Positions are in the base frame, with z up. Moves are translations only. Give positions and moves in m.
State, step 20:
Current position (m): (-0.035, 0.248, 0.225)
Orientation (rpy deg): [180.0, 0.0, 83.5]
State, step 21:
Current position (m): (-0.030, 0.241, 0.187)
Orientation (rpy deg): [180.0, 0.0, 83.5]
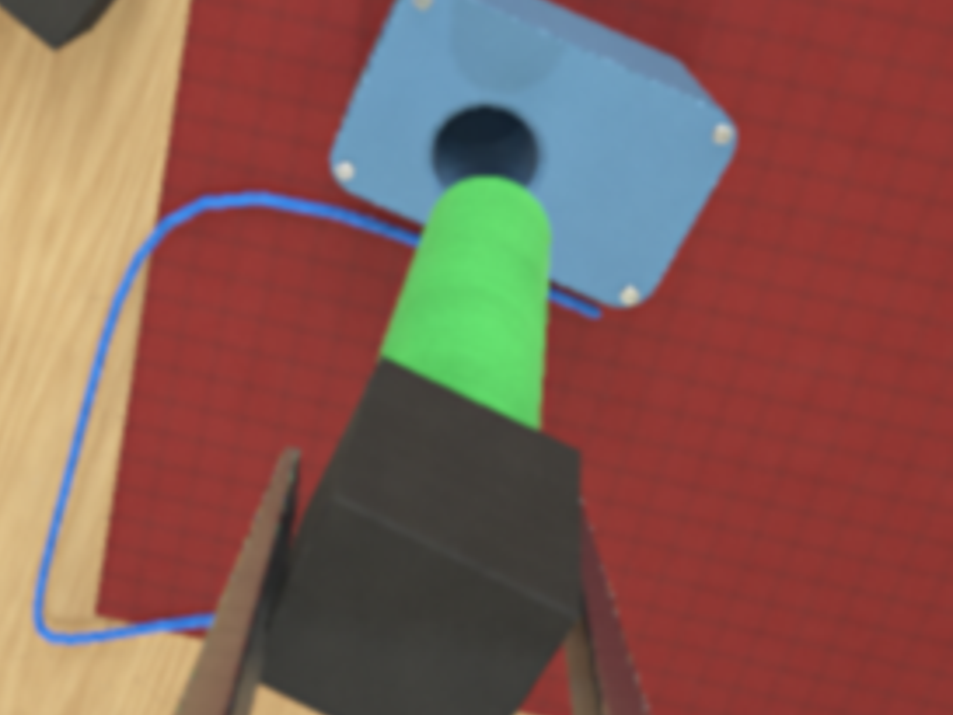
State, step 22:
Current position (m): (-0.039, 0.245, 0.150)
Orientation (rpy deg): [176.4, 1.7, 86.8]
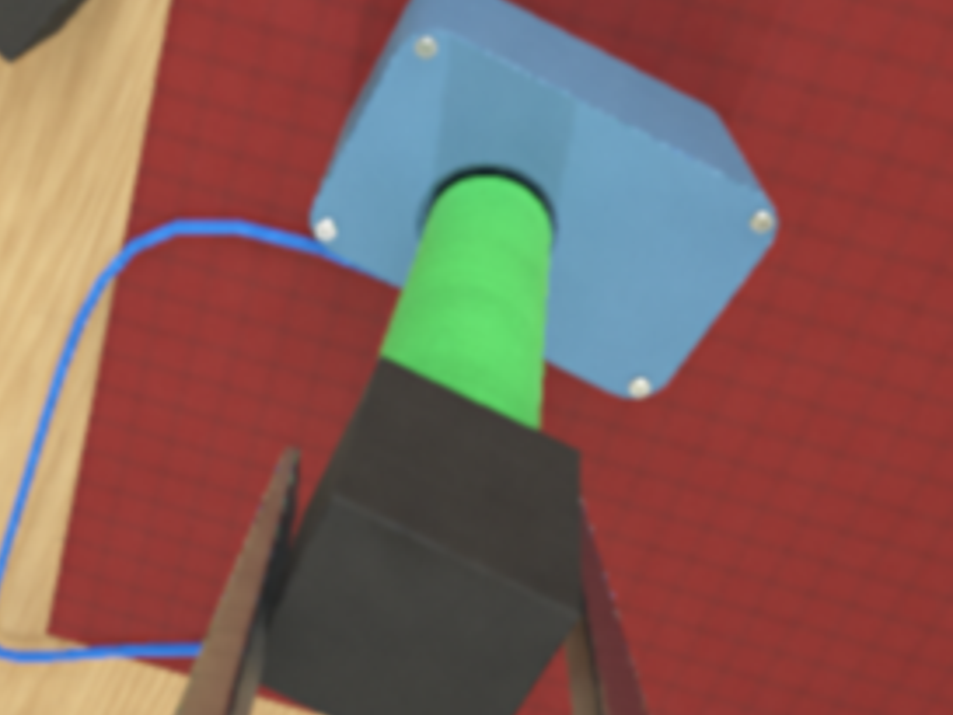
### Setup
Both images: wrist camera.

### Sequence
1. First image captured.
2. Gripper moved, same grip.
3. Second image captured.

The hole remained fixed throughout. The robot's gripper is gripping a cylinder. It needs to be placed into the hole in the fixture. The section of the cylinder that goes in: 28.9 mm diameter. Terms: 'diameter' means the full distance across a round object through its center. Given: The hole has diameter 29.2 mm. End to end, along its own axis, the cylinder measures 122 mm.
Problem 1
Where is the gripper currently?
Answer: (-0.039, 0.245, 0.150)
